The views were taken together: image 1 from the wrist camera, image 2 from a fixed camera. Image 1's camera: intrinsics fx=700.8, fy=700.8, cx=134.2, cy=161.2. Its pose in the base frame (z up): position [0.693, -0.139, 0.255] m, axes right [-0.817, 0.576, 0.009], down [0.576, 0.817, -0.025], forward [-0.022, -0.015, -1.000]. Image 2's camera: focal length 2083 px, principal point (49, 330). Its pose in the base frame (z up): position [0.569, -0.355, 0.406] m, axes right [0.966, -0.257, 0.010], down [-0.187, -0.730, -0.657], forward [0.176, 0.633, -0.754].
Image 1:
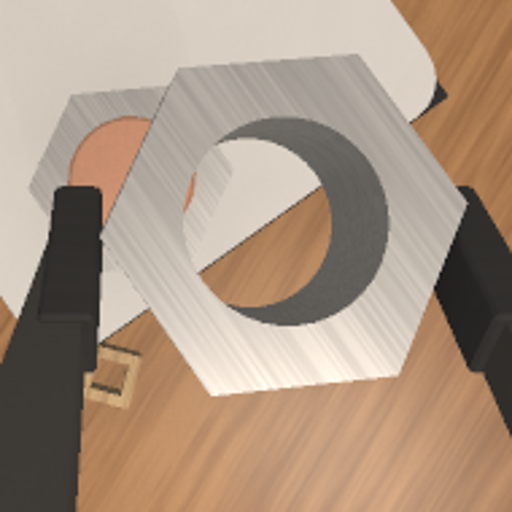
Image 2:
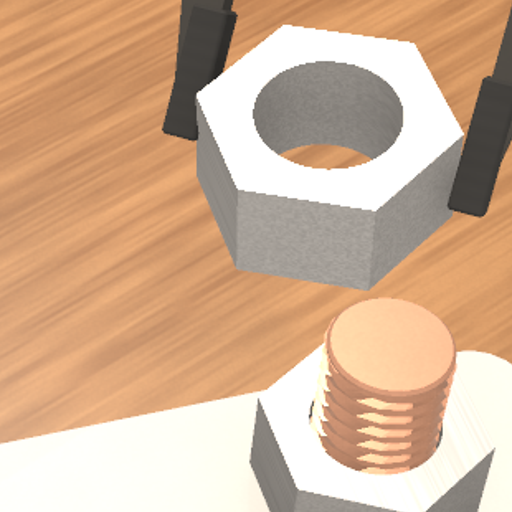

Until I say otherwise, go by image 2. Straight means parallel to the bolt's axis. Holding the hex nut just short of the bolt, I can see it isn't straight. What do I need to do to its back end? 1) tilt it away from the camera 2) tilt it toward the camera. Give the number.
1
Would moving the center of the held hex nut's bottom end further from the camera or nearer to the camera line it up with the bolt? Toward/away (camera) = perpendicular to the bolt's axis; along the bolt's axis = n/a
nearer
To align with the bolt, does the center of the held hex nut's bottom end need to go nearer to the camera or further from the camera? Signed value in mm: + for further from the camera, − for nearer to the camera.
-8.5
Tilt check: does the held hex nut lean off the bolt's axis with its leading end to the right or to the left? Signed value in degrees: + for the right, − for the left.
3
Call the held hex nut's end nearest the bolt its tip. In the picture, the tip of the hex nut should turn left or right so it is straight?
left
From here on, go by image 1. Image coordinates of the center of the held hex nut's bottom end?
(249, 221)
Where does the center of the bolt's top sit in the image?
(131, 178)
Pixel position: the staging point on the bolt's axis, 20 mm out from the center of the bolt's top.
(132, 178)
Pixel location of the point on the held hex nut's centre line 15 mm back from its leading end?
(275, 220)
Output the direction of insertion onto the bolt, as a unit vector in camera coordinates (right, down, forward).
[-0.01, 0.03, 1.00]
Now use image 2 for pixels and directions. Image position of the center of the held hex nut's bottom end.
(322, 196)
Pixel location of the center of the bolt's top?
(391, 343)
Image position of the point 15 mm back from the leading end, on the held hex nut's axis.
(326, 136)
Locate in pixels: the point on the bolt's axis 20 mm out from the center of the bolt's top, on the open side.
(407, 267)
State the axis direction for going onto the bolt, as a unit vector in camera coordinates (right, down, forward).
[-0.01, 0.66, 0.75]
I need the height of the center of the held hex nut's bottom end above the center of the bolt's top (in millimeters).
24.8 mm
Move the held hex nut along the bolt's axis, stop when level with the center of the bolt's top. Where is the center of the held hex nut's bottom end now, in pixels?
(307, 293)
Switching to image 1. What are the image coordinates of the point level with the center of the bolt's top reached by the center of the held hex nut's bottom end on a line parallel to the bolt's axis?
(225, 213)
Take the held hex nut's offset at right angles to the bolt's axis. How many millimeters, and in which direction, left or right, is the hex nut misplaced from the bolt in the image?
17.2 mm, right
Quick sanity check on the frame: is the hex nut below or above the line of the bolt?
Below
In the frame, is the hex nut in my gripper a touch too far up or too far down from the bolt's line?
down
